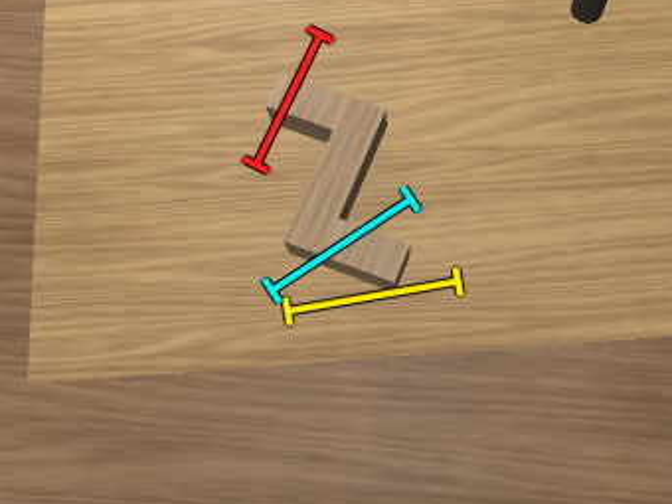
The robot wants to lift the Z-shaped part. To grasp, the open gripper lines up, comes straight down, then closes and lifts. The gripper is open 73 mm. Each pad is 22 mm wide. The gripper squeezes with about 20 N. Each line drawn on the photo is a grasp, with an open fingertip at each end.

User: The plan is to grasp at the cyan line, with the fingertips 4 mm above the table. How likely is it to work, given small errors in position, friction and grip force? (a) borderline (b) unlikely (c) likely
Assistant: c
